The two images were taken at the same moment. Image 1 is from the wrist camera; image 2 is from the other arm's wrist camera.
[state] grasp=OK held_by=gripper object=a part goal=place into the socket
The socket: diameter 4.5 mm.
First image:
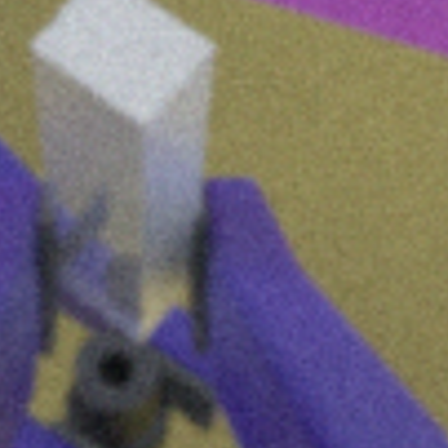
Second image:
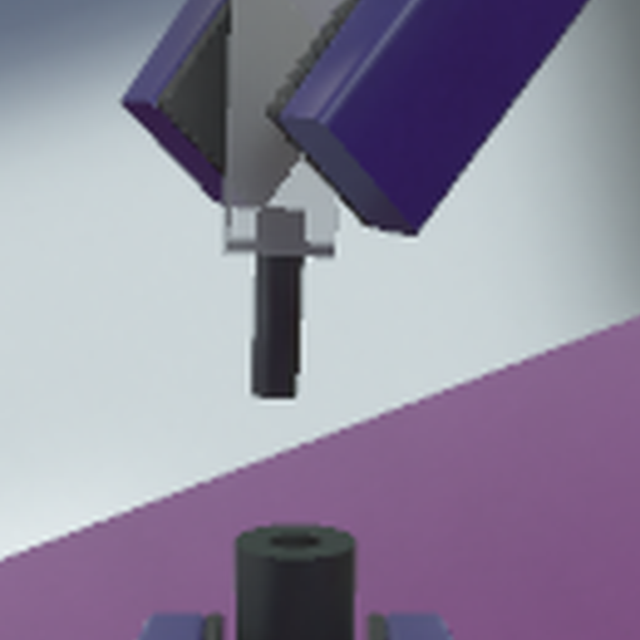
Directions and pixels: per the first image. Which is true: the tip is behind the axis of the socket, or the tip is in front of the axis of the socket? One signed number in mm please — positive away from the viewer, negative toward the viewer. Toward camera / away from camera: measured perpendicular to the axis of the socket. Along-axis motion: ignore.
+1.4
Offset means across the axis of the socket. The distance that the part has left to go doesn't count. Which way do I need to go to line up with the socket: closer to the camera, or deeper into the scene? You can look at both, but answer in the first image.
Closer to the camera.
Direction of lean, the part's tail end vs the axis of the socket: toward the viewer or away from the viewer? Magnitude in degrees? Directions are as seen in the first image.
toward, 3.3°
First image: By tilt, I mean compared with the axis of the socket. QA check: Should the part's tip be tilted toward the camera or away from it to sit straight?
The tip should be tilted 3.3° toward the camera.
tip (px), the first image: (124, 317)
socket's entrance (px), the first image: (116, 368)
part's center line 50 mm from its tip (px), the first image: (122, 130)
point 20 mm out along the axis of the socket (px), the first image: (114, 304)
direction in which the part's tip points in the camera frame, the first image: [0.03, 0.40, 0.92]
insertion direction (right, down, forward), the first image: [0.03, 0.45, 0.89]
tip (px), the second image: (274, 395)
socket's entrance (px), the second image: (295, 540)
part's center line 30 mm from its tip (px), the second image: (290, 11)
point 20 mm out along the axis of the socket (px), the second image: (295, 303)
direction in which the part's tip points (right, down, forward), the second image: [-0.05, 0.95, 0.30]
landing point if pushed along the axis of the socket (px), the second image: (274, 541)
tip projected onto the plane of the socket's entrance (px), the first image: (124, 357)
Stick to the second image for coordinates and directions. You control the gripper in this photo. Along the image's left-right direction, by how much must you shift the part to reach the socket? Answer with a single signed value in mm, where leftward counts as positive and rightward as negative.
-1.8 mm
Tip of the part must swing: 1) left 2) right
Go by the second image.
2
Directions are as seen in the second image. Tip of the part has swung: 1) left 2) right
1
